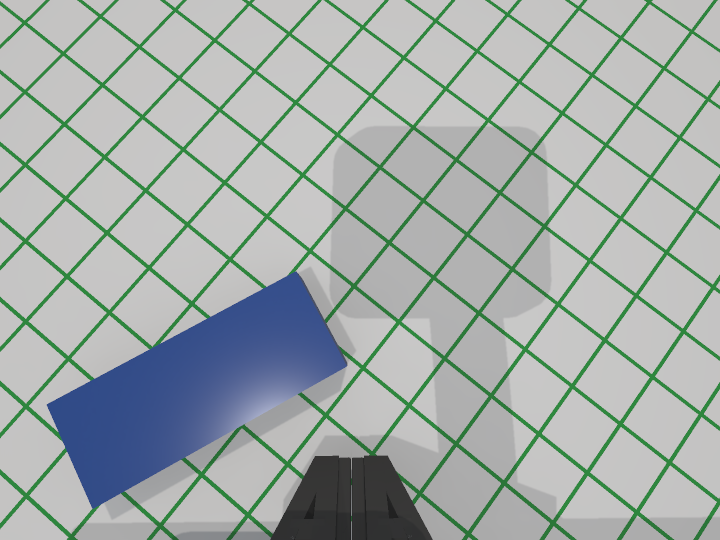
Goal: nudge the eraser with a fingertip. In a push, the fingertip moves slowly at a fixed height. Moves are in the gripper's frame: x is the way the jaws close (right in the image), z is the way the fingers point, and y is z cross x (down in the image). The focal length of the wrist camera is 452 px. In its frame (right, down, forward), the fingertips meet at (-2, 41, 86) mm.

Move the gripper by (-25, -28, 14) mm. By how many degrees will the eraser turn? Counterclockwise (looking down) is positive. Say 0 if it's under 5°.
48
